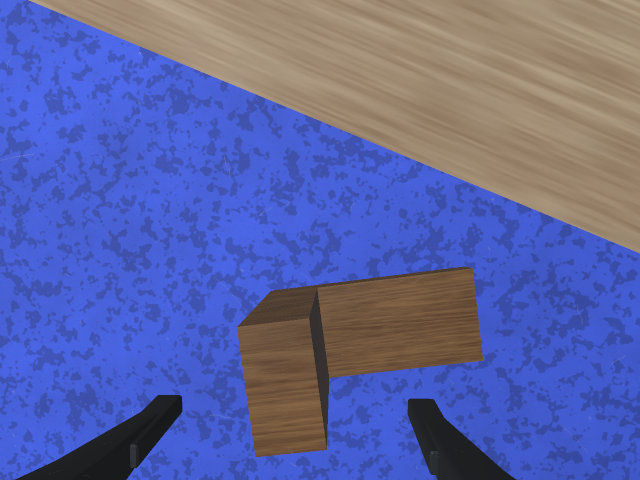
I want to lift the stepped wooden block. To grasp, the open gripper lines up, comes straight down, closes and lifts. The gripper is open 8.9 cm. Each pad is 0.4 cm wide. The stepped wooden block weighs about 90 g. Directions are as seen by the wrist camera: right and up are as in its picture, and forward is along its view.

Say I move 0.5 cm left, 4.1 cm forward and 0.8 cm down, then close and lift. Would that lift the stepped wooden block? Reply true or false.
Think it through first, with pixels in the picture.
Open fingertips: (204, 382) and (377, 384)
Their height above the table: 2.9 cm
Way in: clear.
The fingers overlap it by 4.3 cm from their tips.
Width at the pads: 2.8 cm
Once gripped, the pads press on it about 5° from head-on.
Weight: about 90 g
Center of mass: (327, 343), 2.5 cm horizontally from the middle of where it's gripped
The pads can hold that.
Answer: true

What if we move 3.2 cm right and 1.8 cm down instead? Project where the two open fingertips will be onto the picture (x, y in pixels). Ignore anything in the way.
(262, 447) and (489, 452)

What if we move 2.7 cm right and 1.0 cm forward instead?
(255, 392) and (465, 395)
